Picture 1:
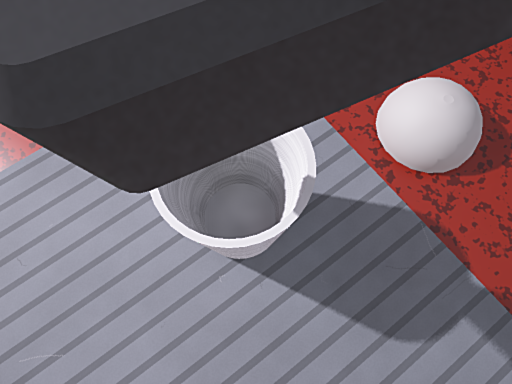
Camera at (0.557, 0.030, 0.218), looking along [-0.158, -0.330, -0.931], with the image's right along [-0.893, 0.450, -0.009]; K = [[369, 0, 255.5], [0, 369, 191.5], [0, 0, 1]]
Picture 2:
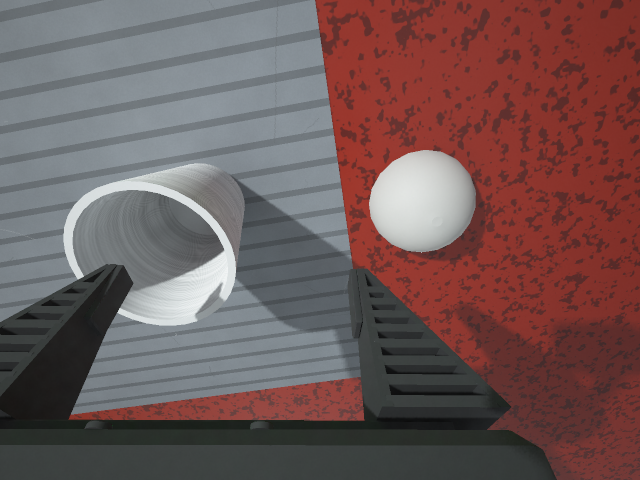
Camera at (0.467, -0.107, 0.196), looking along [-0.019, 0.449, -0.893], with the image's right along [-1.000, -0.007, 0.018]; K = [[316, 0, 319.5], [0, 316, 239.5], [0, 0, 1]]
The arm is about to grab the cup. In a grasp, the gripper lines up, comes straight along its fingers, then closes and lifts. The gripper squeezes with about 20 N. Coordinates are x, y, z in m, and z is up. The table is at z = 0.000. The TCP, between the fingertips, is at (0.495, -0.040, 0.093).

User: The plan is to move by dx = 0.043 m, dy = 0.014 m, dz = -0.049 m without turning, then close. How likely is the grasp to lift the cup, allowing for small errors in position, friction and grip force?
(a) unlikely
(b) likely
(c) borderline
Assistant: b

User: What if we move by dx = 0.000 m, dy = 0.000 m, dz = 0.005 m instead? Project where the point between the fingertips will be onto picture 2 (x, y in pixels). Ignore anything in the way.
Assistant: (237, 283)

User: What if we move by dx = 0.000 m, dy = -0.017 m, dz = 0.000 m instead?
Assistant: (235, 236)
